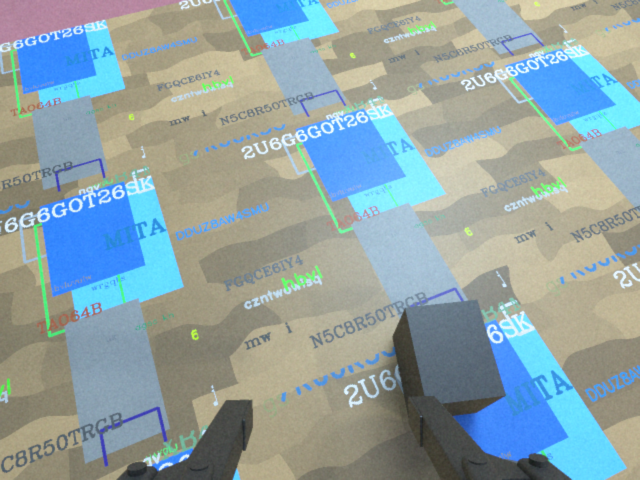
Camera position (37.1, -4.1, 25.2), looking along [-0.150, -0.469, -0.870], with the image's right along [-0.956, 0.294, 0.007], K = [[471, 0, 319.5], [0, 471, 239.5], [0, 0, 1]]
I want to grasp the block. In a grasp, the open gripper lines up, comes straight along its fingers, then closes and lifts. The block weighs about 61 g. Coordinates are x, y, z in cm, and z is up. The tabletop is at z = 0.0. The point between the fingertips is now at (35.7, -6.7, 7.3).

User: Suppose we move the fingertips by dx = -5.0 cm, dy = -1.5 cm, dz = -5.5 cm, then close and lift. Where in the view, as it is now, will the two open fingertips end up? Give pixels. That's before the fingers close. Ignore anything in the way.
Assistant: (358, 370) and (471, 368)

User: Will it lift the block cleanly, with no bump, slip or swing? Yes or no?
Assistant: No
